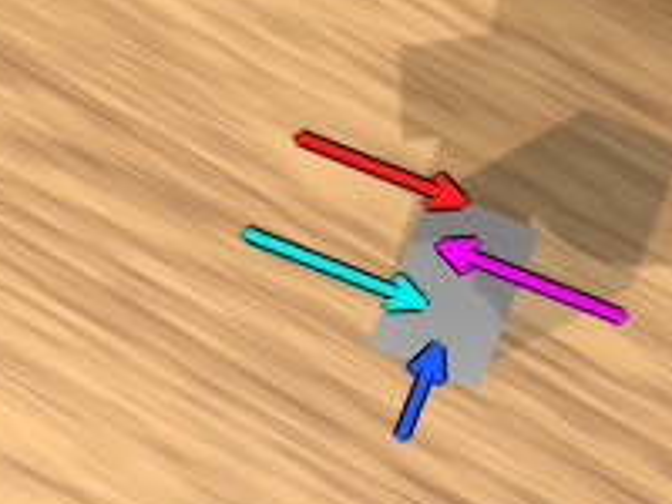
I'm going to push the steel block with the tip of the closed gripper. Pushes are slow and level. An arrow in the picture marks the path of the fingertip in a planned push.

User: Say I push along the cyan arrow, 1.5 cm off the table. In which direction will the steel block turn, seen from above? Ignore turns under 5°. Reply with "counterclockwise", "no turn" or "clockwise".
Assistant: counterclockwise
